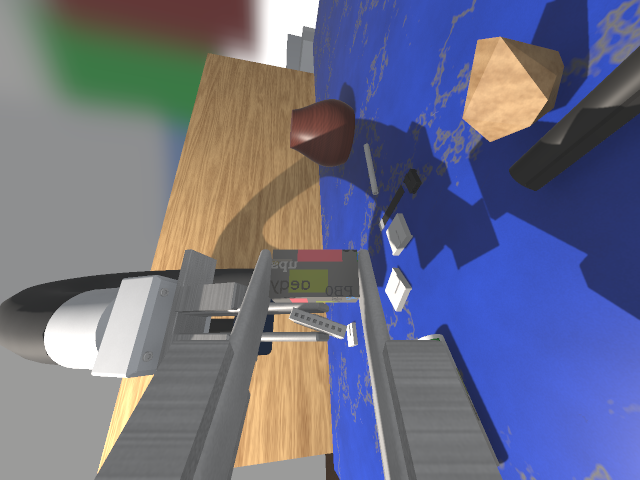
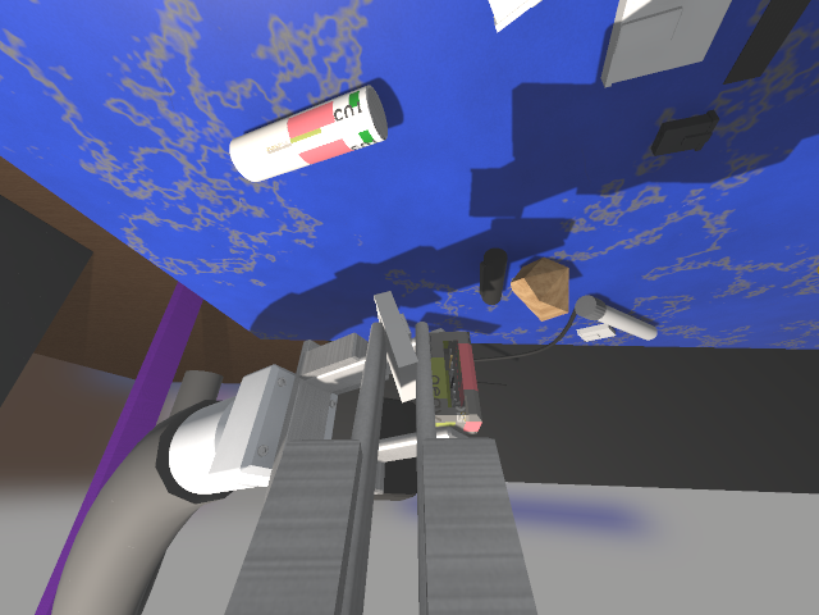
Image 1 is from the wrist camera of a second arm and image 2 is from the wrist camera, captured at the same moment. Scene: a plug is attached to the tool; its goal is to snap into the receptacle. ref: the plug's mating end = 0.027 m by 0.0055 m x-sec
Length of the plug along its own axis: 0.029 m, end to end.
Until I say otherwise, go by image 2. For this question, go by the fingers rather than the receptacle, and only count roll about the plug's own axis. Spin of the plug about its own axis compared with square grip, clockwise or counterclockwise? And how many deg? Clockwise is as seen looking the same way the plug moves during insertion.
Counterclockwise, 18.5°
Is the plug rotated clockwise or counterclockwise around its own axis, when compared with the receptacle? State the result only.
Counterclockwise
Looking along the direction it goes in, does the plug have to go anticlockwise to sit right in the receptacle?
No
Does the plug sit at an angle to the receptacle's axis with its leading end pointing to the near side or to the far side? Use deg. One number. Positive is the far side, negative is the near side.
-0.1
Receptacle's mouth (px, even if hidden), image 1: [315, 277]
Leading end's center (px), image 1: [317, 322]
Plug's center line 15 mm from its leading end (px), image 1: [318, 324]
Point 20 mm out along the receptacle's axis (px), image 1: [316, 286]
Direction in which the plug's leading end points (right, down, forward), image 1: [0.00, -0.38, -0.92]
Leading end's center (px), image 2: [398, 368]
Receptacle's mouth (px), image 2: [453, 371]
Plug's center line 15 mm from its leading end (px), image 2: [396, 348]
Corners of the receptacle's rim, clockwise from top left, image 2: [442, 340], [458, 340], [465, 406], [448, 407]
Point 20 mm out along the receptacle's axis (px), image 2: [458, 343]
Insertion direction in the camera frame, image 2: [0.02, 0.61, 0.79]
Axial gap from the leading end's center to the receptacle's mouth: 0.3 mm
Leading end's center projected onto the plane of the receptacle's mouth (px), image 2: [398, 368]
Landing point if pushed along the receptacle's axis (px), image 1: [317, 322]
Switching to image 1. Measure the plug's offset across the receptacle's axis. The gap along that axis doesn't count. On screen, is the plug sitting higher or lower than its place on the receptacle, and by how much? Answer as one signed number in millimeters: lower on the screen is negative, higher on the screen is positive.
-21.1 mm
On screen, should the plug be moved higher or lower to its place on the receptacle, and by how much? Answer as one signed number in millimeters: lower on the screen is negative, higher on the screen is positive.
+21.1 mm
